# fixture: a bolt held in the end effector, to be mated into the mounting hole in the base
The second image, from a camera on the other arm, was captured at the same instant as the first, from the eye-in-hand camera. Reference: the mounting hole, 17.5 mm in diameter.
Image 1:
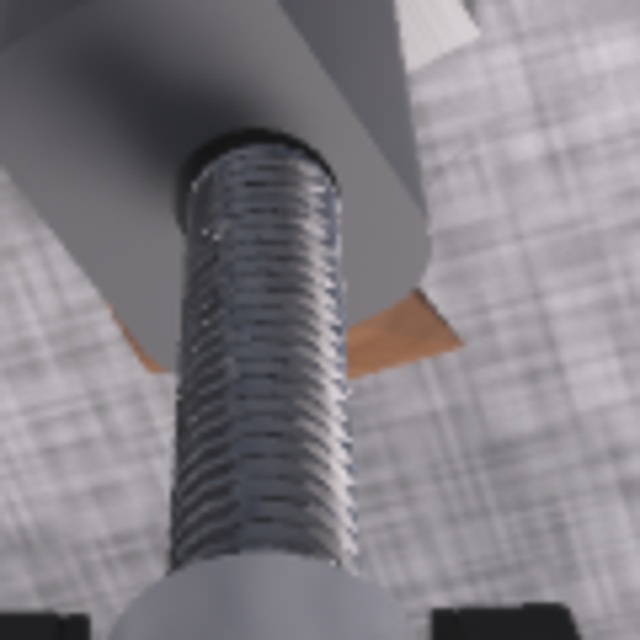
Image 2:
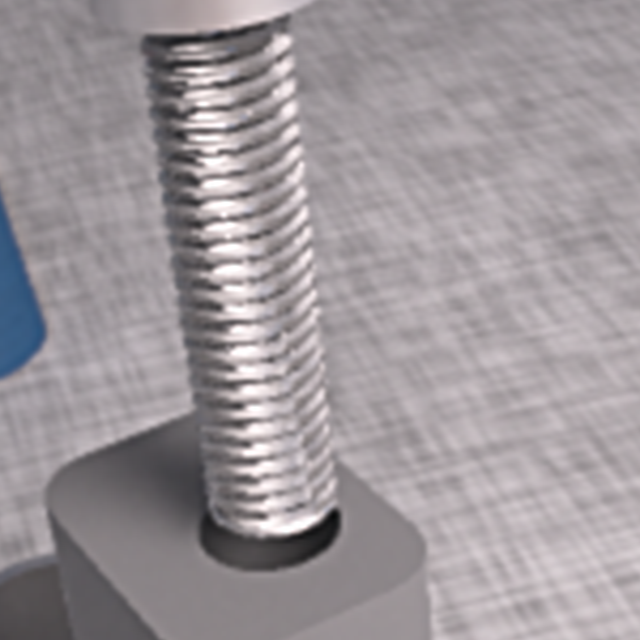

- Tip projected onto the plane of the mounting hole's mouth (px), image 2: [276, 520]
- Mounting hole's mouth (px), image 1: [255, 200]
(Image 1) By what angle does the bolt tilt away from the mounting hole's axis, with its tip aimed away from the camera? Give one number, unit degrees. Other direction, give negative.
0
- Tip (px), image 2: [273, 500]
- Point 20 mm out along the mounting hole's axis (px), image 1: [258, 315]
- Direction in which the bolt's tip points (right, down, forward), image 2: [0.01, 0.74, 0.67]
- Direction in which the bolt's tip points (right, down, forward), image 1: [0.02, -0.40, 0.92]
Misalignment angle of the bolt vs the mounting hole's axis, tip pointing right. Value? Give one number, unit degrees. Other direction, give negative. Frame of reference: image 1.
1
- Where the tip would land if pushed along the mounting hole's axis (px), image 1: [262, 190]
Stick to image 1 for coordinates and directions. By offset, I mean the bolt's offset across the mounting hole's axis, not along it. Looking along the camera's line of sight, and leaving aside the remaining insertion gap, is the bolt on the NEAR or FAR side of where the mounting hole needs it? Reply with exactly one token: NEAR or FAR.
NEAR
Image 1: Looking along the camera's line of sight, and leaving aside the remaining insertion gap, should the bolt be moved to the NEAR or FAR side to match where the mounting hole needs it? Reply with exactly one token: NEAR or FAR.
FAR
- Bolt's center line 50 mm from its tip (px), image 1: [263, 543]
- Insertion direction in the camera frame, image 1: [0.01, -0.40, 0.92]
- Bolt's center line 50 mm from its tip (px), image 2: [224, 118]
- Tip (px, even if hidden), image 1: [262, 206]
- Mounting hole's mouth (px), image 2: [269, 527]
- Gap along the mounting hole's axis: 3 mm
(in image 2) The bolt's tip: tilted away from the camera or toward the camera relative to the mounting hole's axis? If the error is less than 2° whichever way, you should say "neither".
neither
